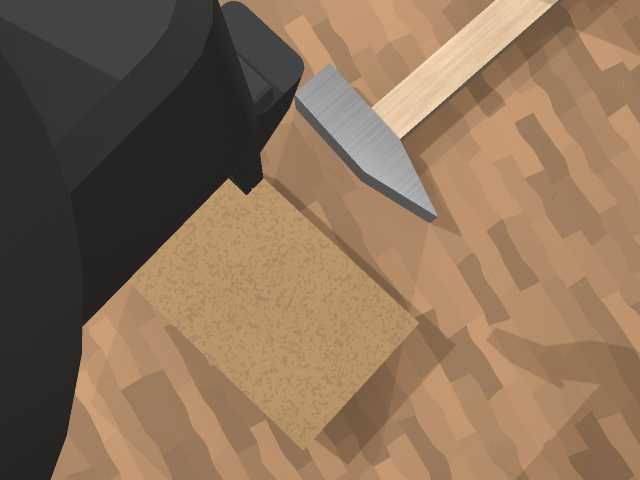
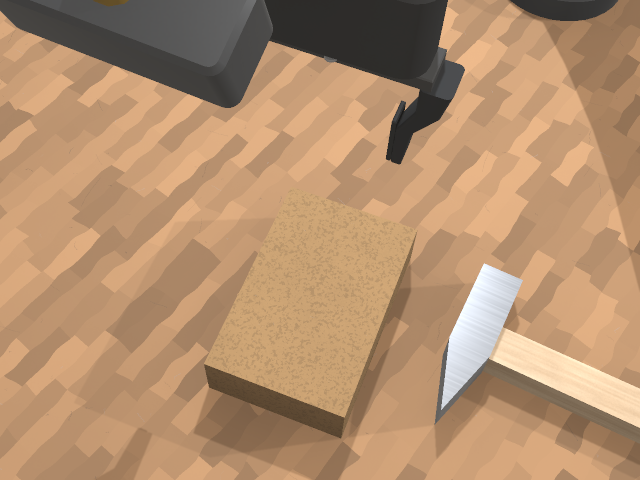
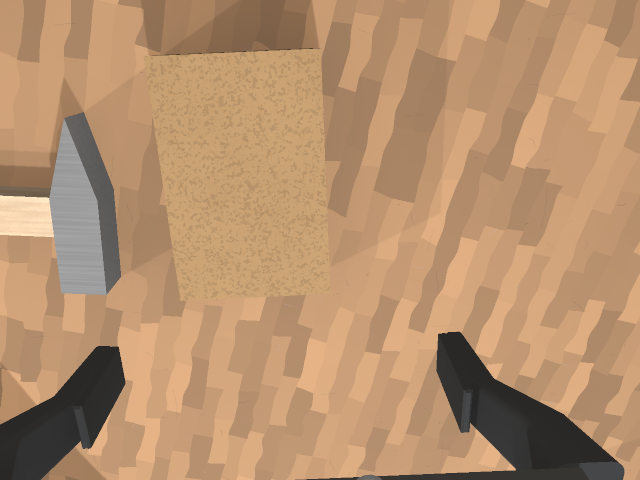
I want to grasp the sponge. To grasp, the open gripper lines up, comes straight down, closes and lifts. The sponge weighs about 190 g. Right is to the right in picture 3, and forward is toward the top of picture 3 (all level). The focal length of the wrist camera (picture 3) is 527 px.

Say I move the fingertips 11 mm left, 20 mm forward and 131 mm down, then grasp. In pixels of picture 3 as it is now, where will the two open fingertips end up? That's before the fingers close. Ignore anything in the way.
(185, 171) and (354, 165)

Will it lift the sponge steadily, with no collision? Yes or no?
No
